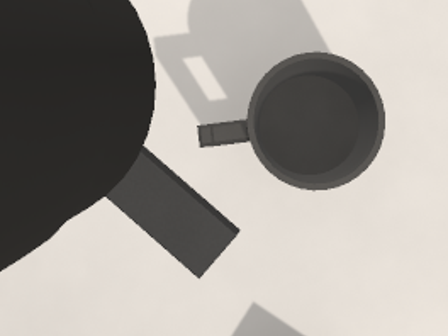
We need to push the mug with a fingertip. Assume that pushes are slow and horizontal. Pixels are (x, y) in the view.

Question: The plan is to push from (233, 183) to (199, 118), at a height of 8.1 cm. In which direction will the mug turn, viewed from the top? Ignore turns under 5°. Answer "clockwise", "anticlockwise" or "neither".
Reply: clockwise
